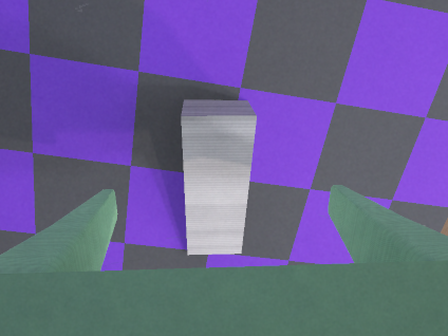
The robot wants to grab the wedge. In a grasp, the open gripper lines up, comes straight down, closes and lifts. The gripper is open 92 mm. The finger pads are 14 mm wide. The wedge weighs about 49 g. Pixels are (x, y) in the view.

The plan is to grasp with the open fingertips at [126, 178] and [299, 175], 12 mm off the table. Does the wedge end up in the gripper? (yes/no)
yes
